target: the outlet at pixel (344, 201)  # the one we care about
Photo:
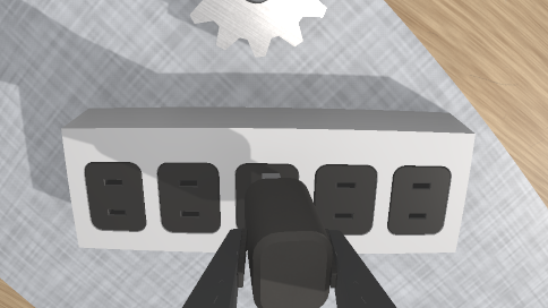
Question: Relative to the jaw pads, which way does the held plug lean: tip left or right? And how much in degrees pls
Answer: 6 degrees left
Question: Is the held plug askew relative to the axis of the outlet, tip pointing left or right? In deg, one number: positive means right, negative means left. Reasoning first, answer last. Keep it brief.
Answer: Tip at (270, 190)
50 mm back along its center line: (288, 262)
If it were straight, that would be at (269, 261)
The difference has a component of 19.4 px right
At about 3.56 px/mm, that's 19.4 / 3.56 = 5.4 mm
Its rear end leans asin(5.4 / 50) = 6° that way, so its tip points left
So: -6
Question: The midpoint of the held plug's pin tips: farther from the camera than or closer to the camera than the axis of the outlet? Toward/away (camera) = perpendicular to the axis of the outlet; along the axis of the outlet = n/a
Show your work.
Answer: Tip at (270, 190), outlet at (344, 201)
Gap along the axis ≈ 0.5 mm
Pushed straight in, it lands at (270, 190)
Its miss has a component of 22.0 px closer to the camera
Scale that way ≈ 2.45 px/mm
Offset = 22.0 / 2.45 = 9.0 mm
So: closer
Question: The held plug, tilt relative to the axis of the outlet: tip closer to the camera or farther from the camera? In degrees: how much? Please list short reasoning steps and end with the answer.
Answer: If it were straight, the held plug would be seen about 23° from end-on
It's seen about 24° from end-on
Its rear end leans 24 - 23 = 1° farther from the camera, so its tip points closer to the camera
So: 1 degree closer
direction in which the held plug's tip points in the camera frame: [-0.11, -0.38, 0.92]
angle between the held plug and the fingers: 6 degrees
